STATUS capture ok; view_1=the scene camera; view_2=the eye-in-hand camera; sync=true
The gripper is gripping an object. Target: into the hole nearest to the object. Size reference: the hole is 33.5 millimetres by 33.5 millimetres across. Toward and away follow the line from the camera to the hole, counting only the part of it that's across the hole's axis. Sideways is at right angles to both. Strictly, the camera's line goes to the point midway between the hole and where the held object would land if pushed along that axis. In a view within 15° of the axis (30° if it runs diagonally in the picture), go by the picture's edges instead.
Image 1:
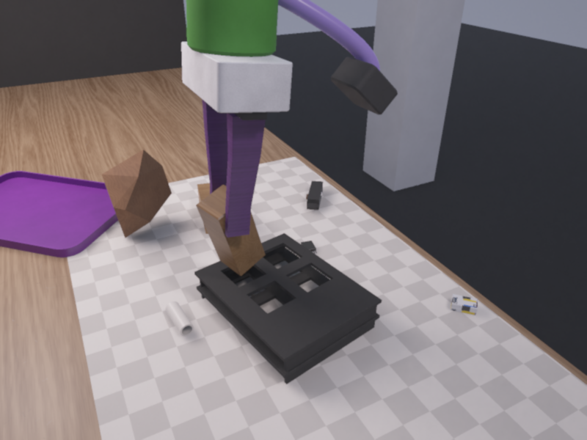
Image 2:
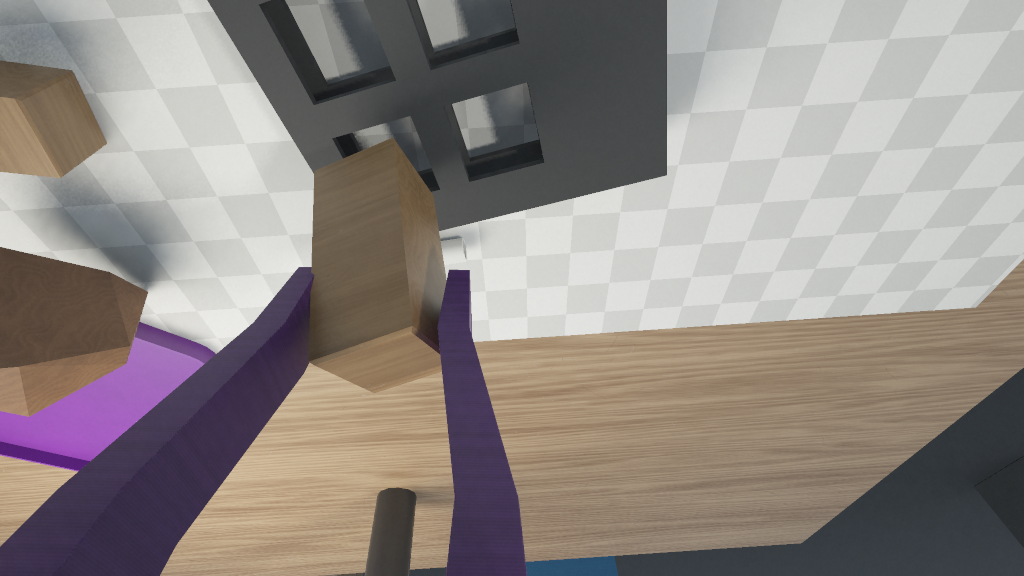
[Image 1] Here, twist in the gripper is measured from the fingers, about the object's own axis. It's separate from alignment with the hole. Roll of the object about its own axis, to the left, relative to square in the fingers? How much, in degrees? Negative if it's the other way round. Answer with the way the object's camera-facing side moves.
-18
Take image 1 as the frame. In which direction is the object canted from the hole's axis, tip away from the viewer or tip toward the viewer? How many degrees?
away, 13°
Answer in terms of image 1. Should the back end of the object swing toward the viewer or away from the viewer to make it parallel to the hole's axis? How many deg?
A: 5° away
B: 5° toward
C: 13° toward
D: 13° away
D
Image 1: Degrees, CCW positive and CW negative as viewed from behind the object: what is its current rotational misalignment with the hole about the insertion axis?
6°
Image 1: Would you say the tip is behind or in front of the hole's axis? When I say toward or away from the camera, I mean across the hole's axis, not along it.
behind
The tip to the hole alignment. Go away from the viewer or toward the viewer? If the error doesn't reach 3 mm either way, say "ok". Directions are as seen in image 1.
ok
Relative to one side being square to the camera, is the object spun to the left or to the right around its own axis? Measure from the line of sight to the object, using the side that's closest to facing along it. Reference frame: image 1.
right
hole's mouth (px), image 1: (243, 272)
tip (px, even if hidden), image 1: (242, 258)
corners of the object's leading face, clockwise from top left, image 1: (221, 260), (244, 242), (263, 255), (241, 275)
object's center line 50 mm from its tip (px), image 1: (229, 223)
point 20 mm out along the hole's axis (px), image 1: (242, 256)
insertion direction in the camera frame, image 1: [0.00, 0.85, 0.52]
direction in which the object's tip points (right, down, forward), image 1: [0.17, 0.69, 0.70]
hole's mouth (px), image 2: (388, 165)
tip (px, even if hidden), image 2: (377, 182)
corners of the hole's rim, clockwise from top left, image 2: (331, 138), (410, 115), (440, 189), (370, 207)
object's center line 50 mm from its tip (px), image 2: (384, 287)
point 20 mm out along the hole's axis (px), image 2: (381, 189)
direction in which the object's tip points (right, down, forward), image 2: [-0.20, -0.84, 0.50]
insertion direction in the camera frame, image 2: [-0.05, -0.69, 0.72]
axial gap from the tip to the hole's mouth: 16 mm
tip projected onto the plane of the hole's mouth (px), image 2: (383, 163)
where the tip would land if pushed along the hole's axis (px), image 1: (243, 270)
